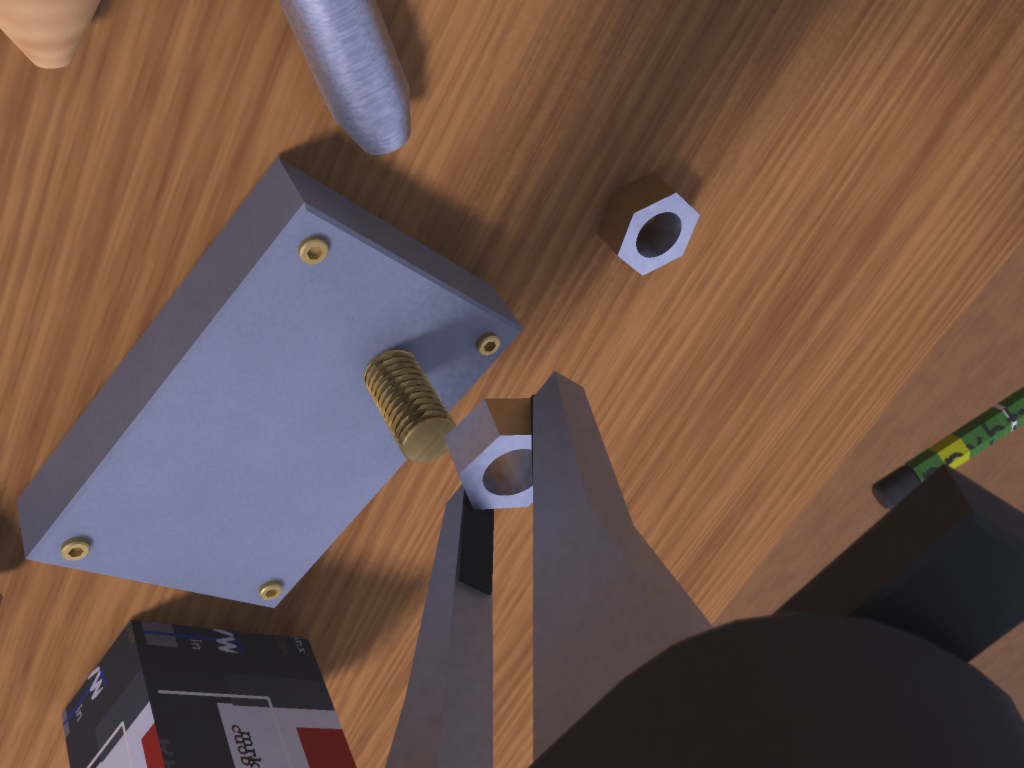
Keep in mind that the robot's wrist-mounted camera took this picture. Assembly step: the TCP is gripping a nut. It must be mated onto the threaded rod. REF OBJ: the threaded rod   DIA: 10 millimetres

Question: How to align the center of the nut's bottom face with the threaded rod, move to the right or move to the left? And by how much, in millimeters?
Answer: 9.9 mm left
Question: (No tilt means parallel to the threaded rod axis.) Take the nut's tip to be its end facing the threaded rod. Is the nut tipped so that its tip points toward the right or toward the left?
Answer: Its tip points toward the right.
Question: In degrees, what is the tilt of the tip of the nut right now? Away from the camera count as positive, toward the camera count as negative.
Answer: +3°
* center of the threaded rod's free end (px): [430, 441]
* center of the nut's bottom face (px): [498, 434]
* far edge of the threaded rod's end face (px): [440, 457]
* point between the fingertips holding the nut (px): [511, 443]
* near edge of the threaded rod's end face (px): [419, 425]
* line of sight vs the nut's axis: 48°
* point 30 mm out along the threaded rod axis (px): [509, 580]
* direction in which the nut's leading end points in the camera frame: [-0.31, -0.65, 0.69]
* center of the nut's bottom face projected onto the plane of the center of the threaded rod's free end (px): [483, 412]
